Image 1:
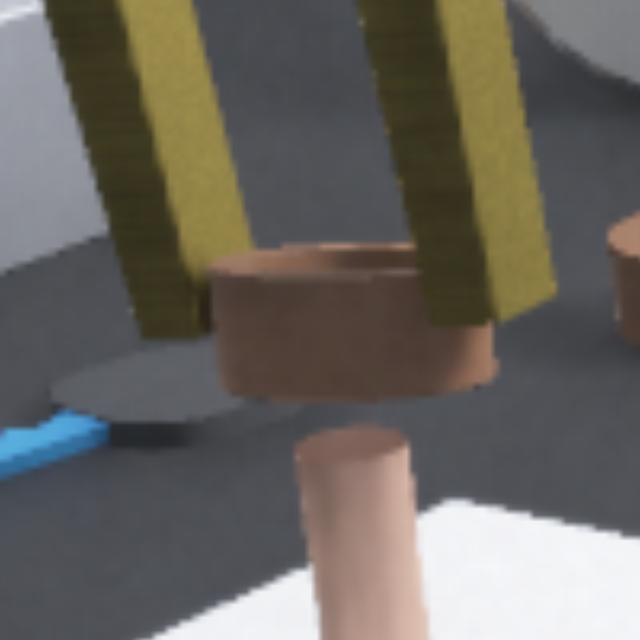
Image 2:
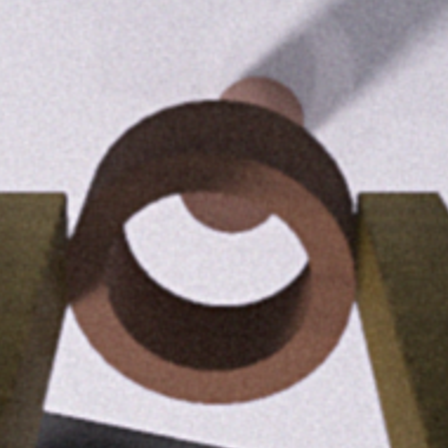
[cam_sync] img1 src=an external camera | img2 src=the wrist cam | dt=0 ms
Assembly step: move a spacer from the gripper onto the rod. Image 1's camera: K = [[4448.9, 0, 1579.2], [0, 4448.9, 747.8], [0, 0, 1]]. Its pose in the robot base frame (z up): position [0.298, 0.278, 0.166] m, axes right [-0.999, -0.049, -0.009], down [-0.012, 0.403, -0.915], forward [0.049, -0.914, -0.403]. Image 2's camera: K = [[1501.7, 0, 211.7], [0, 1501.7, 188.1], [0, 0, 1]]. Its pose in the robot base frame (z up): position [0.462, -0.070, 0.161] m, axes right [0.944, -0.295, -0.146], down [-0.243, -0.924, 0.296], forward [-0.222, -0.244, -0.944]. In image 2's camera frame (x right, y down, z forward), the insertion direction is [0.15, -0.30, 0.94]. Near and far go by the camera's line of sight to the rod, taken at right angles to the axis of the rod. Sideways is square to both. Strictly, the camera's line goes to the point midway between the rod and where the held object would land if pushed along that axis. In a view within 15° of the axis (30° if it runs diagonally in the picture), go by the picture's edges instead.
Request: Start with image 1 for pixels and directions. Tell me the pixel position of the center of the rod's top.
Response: (350, 444)
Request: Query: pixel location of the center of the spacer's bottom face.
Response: (357, 382)
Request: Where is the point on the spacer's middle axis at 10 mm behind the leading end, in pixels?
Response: (350, 274)
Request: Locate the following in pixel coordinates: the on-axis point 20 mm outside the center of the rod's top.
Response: (324, 237)
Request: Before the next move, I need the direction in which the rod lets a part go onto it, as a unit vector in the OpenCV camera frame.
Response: [0.01, 0.91, 0.40]
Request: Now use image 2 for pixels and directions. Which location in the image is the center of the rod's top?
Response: (229, 183)
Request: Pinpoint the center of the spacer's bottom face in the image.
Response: (220, 222)
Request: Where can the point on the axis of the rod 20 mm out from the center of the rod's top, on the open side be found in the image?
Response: (197, 254)
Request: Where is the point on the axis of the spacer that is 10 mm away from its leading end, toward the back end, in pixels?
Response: (210, 277)
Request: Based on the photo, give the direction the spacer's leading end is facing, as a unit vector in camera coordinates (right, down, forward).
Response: [0.09, -0.45, 0.89]
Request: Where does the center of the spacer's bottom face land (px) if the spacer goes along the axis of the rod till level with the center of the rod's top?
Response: (228, 203)
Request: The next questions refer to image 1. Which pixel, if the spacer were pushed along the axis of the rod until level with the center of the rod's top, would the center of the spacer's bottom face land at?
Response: (364, 438)
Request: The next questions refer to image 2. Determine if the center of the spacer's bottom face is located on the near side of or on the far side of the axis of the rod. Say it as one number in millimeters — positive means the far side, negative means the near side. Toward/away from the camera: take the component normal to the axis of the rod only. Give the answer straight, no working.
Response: +1.9
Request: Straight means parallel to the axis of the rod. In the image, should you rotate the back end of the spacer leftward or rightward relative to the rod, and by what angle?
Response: Leftward, 6.5°
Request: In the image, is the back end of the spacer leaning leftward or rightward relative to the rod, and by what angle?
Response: Rightward, 6.5°
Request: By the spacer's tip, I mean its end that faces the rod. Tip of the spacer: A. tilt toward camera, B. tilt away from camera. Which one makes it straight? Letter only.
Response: B
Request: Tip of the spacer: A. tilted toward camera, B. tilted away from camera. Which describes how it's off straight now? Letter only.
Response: A
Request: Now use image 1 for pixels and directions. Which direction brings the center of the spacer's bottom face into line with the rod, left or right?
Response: Left
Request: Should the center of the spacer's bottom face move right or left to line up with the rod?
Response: Left
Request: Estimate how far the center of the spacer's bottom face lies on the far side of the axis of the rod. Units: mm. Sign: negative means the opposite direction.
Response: +1.5
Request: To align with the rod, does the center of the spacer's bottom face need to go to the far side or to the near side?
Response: Near side
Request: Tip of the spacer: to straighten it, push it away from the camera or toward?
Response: Away
